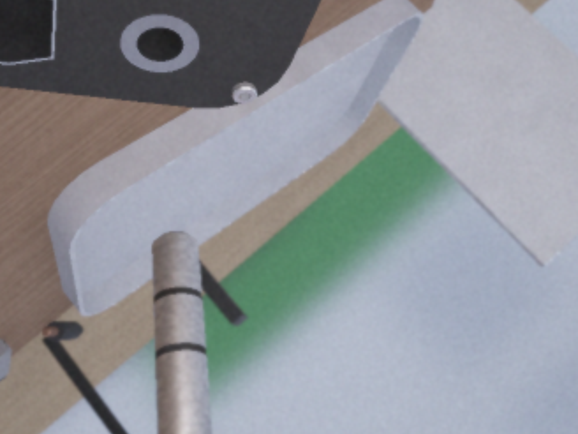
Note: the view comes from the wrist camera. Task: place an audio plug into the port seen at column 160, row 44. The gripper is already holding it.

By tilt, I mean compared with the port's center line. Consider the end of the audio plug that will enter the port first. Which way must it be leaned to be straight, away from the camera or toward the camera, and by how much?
Toward the camera, 3°
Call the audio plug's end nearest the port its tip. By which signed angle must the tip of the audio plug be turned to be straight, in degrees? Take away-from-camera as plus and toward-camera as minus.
-3°
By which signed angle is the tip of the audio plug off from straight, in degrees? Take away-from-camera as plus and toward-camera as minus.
+3°
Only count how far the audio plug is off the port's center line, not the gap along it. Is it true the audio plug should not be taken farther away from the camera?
Yes
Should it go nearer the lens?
Yes
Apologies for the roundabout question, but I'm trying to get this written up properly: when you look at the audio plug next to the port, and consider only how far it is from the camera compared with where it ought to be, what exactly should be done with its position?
Move it closer to the camera
